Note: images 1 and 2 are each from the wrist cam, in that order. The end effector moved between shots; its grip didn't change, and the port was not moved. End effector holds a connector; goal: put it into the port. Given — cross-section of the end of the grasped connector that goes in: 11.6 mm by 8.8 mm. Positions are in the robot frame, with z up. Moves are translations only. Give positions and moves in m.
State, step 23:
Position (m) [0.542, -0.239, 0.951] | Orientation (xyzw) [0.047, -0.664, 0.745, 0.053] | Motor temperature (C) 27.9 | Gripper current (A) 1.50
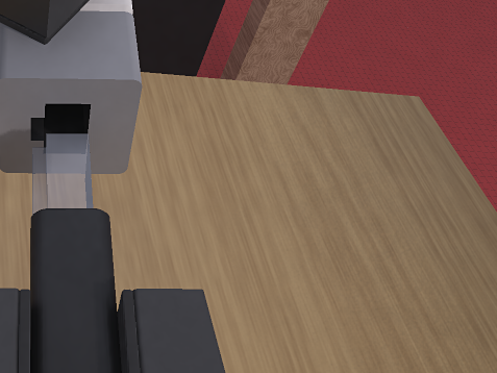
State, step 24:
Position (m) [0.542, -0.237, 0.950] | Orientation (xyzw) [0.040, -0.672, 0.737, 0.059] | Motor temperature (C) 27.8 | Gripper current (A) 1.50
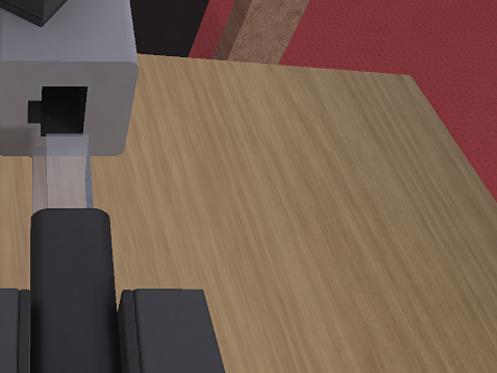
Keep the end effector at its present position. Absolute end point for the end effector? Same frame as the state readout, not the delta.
[0.542, -0.237, 0.950]

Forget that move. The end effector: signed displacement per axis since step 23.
[0.000, 0.002, -0.001]
